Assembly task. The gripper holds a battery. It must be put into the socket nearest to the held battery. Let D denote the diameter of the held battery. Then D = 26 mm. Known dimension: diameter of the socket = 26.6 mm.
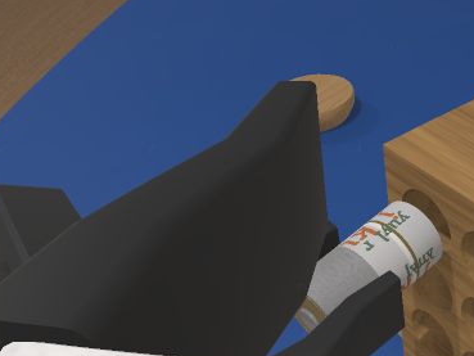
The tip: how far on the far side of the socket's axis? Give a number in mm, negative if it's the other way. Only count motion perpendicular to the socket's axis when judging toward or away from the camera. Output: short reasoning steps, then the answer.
Tip at [414, 231], socket at [425, 222]
Gap along the axis ≈ 5.2 mm
Pushed straight in, it lands at [425, 225]
Its miss has a component of 1.1 px to the far side
Scale that way ≈ 1.36 px/mm
Offset = 1.1 / 1.36 = 0.8 mm
Answer: 0.8

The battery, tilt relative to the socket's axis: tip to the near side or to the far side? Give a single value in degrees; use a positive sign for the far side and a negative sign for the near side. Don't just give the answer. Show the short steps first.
If it were straight, the battery would be seen about 62° from end-on
It's seen about 59° from end-on
Its rear end leans 62 - 59 = 3° to the near side, so its tip points to the far side
Answer: 3

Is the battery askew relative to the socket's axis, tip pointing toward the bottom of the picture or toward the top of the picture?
up
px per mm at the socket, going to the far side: 1.4
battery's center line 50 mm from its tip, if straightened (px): [297, 302]
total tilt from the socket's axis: 8°
